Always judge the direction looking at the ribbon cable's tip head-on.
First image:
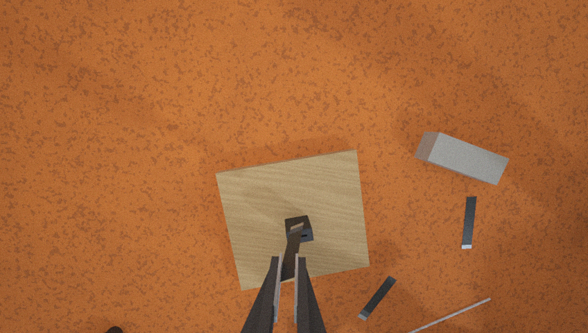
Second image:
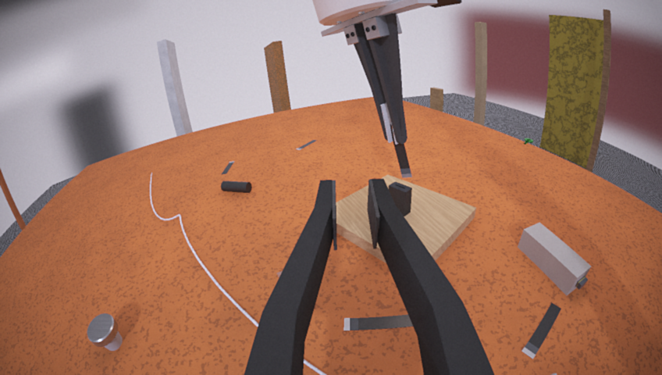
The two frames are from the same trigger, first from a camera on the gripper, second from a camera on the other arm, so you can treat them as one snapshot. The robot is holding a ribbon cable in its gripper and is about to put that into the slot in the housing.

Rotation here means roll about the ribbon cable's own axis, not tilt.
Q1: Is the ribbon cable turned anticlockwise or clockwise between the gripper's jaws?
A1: Clockwise
